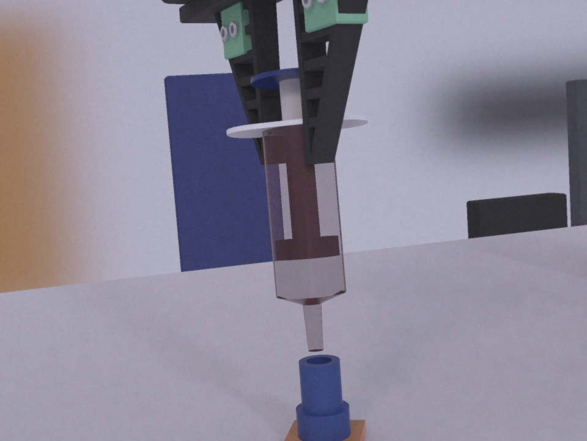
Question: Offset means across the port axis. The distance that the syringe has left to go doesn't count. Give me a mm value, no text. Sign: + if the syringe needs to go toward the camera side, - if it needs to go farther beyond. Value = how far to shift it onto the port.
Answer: -8
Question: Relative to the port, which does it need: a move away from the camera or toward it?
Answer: away
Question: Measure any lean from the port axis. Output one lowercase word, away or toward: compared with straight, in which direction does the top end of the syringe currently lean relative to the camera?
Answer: away
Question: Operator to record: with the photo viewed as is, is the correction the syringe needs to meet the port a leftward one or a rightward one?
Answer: Rightward
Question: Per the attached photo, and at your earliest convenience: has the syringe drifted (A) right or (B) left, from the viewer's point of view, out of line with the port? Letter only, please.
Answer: B
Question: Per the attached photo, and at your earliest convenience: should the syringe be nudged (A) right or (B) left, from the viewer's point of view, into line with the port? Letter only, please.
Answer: A
